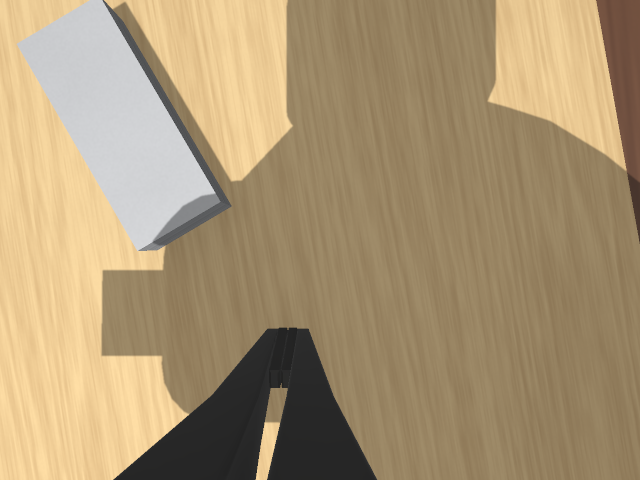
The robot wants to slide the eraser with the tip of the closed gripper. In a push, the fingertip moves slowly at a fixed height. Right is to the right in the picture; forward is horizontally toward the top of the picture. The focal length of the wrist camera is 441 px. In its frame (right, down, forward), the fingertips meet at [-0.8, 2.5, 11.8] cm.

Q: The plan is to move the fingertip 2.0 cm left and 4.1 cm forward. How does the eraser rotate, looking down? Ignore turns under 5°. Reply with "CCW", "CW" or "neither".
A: CCW

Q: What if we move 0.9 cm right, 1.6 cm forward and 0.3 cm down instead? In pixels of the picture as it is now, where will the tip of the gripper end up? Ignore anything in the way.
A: [320, 273]
